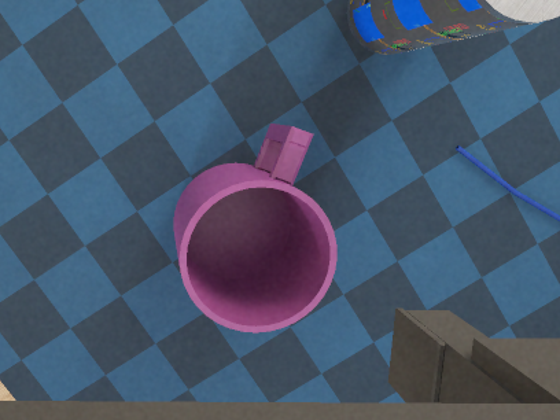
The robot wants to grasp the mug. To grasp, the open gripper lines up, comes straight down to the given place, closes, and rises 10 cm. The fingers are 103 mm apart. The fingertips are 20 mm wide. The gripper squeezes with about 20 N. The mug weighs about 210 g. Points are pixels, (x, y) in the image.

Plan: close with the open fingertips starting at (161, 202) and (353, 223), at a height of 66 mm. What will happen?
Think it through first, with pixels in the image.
Way in: clear.
The fingers overlap it by 20 mm from their tips.
Width at the pads: 75 mm
Once gripped, the pads press on it about 5° from head-on.
Weight: about 210 g
Center of mass: (246, 226), 14 mm horizontally from the middle of where it's gripped
The pads can hold that.
Answer: It's held firmly, and lifts cleanly.
